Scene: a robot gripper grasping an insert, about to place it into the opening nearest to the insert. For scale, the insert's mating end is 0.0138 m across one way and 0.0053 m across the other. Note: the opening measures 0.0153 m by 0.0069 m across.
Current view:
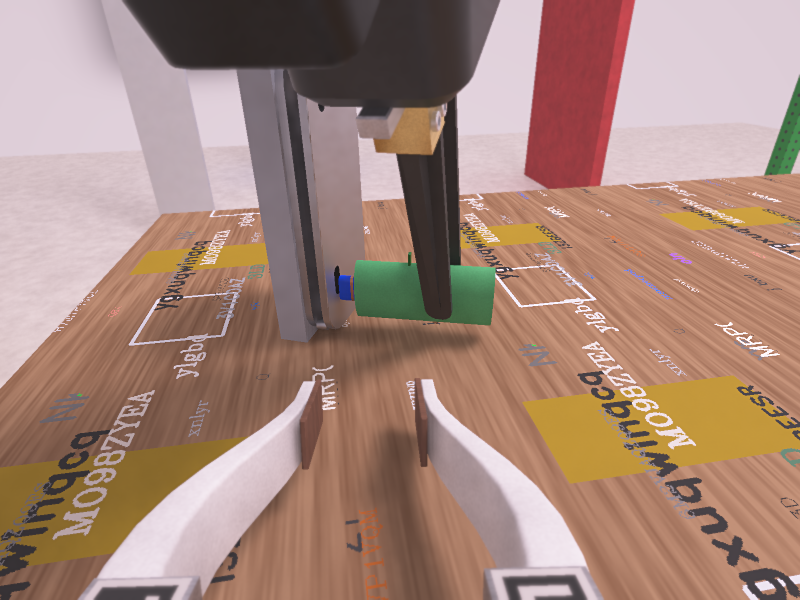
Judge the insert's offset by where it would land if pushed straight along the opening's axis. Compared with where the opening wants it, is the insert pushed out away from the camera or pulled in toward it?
Pushed out
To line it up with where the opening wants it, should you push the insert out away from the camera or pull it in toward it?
Pull in
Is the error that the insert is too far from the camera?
Yes
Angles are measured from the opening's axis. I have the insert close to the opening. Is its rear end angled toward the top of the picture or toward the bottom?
Top
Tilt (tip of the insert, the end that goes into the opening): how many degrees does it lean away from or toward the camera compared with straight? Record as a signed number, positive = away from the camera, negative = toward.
-6°
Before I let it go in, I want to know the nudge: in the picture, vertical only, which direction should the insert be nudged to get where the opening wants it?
Up
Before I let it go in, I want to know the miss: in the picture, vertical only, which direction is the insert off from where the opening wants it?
Down
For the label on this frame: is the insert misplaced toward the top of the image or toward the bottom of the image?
Bottom
